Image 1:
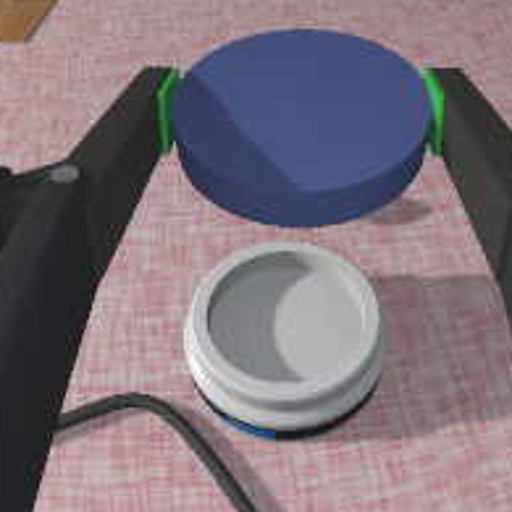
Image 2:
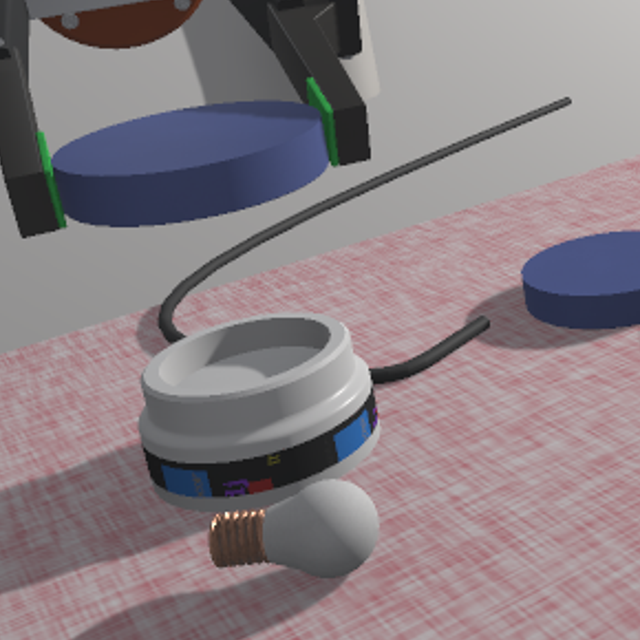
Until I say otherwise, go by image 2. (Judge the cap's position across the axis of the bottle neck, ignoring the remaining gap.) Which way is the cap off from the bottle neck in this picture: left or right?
left
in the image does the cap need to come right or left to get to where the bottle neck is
right
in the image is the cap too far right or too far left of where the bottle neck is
too far left
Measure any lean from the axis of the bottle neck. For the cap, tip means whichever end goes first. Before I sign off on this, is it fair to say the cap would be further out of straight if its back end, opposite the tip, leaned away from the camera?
No
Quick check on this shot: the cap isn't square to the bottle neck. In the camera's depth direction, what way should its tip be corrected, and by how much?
Toward the camera, 2°
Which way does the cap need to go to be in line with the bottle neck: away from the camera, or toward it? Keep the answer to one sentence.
It needs to go away from the camera.
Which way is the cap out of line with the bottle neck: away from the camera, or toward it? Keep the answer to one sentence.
It is out of line toward the camera.
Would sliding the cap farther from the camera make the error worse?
No
